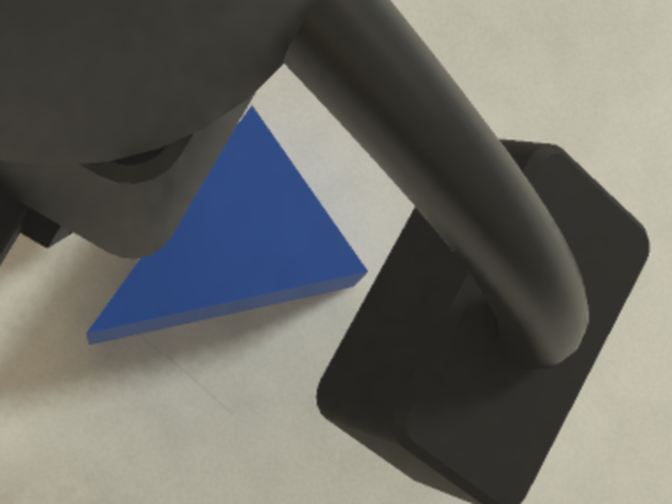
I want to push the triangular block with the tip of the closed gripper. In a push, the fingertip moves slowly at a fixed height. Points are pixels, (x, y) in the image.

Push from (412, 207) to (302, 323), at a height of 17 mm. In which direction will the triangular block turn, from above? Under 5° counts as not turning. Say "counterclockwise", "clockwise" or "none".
clockwise
